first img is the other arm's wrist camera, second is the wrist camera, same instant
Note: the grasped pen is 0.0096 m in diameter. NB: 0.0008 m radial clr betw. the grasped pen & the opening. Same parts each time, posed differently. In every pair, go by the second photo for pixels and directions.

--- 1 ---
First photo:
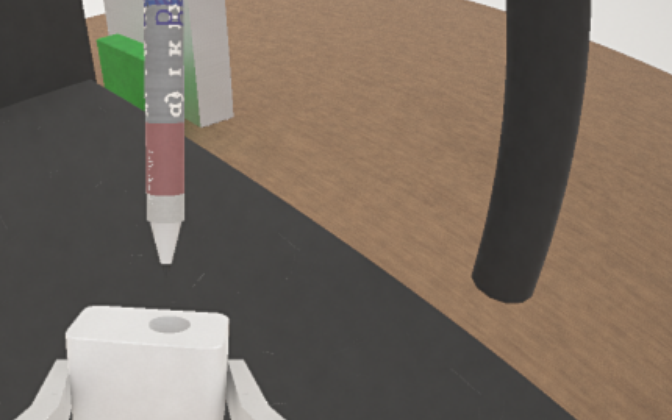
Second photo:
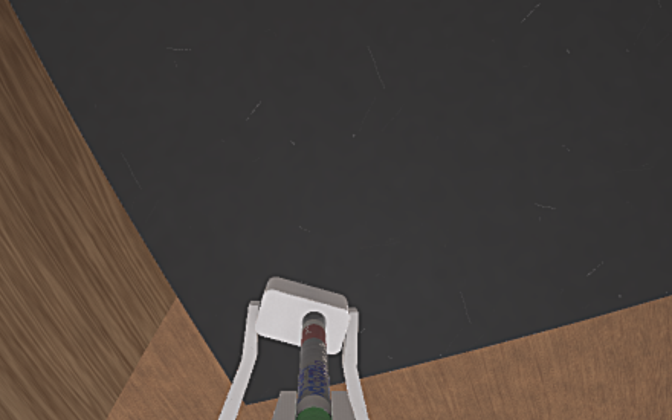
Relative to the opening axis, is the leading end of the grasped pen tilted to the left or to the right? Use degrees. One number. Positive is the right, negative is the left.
0
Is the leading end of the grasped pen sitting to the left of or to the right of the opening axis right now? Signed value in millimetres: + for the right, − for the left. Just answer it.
0
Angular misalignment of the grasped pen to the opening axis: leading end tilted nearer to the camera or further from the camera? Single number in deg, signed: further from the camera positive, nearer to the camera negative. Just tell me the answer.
0
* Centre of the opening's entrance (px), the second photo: [314, 323]
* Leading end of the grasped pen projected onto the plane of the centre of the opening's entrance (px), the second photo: [313, 312]

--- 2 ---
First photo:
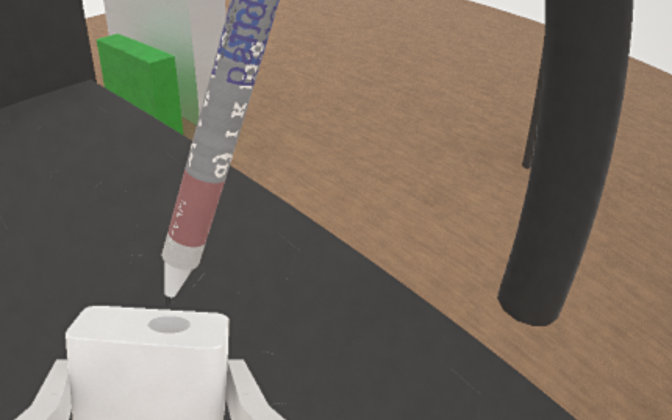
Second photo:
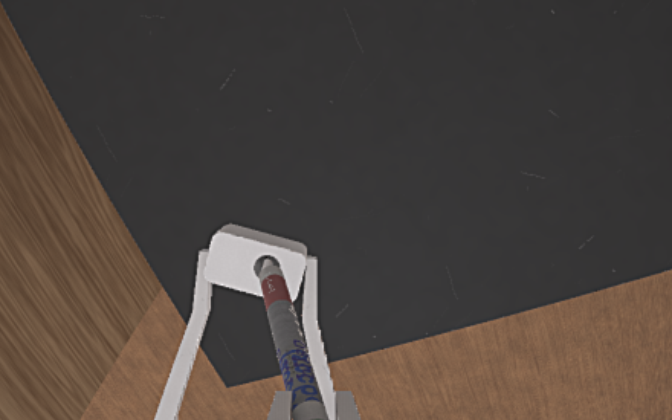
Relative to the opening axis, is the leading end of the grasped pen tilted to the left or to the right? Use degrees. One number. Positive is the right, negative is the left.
-11
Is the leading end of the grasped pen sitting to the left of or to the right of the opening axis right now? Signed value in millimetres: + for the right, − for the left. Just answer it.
0
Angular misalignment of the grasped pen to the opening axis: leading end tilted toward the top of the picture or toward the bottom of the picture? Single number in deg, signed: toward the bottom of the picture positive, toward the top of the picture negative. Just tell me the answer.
-18
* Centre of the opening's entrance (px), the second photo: [267, 268]
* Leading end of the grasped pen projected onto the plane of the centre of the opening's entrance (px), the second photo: [266, 256]

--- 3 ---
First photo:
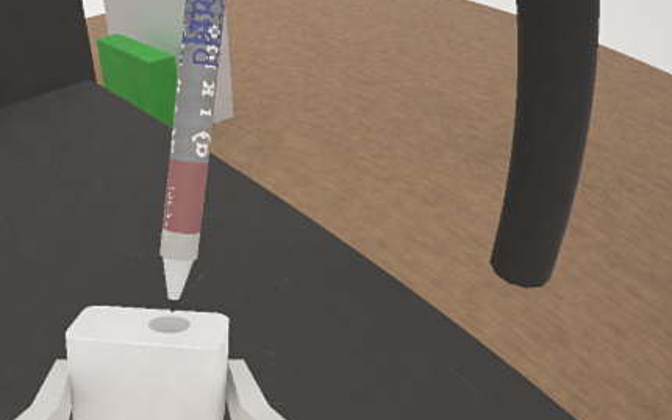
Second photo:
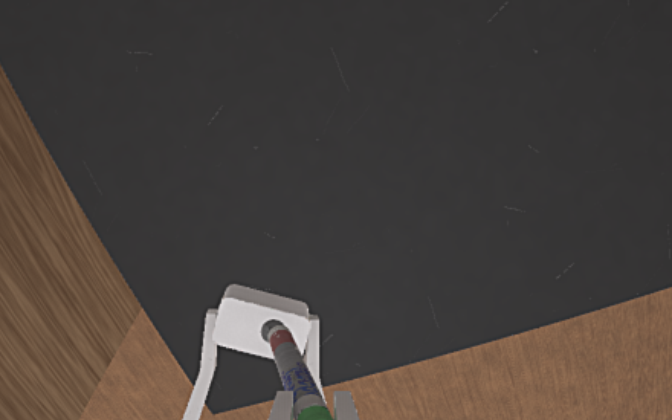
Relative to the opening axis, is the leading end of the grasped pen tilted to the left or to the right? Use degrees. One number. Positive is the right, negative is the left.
-6
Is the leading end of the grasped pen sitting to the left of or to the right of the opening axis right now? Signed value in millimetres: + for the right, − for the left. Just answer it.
1
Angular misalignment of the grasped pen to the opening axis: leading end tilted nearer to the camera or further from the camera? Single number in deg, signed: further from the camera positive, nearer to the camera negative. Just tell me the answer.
2
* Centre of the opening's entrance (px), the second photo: [273, 331]
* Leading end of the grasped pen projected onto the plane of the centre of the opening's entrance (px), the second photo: [275, 325]

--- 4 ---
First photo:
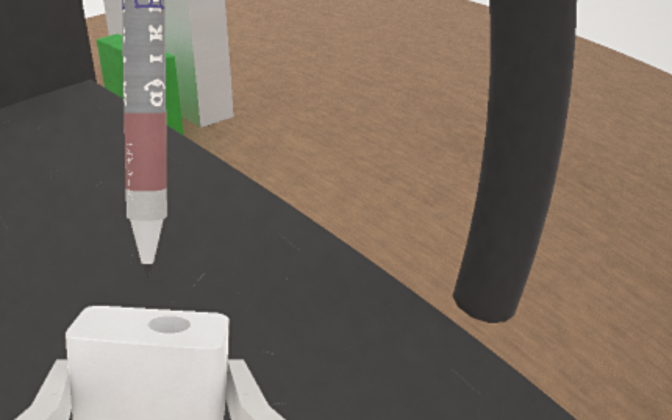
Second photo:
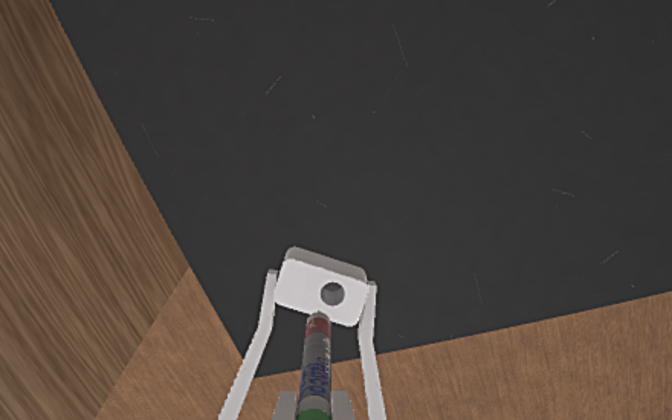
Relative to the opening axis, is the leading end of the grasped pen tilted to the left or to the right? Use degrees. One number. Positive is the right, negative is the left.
0
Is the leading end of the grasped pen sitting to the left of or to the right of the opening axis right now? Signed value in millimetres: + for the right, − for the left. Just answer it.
-6
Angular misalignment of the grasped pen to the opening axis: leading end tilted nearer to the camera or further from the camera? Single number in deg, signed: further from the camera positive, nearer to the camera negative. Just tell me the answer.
0
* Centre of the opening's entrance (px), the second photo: [332, 294]
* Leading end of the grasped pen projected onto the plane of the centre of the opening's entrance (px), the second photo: [319, 301]

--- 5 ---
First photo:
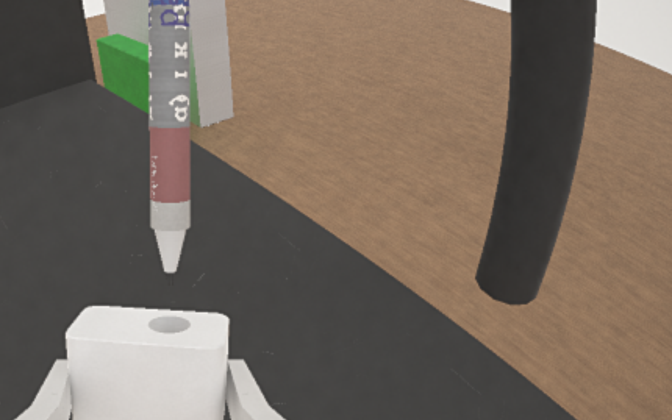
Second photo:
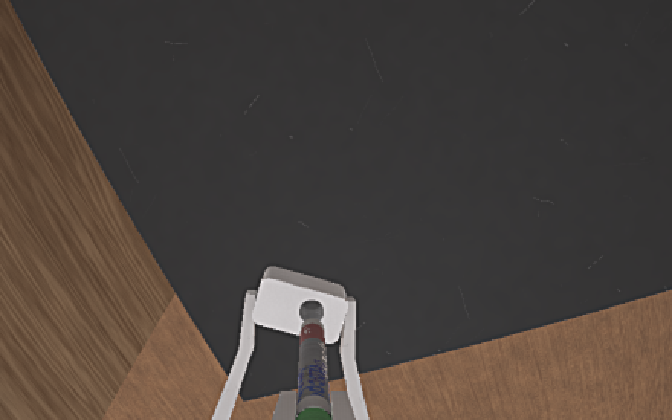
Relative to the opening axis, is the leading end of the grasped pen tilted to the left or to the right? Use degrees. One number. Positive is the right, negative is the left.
0
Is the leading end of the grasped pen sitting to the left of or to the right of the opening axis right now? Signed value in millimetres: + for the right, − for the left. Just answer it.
0
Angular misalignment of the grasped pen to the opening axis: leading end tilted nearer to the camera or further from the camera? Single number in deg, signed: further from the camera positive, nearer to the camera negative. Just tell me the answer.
0
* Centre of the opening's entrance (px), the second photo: [311, 311]
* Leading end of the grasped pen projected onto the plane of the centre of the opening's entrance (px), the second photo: [312, 312]
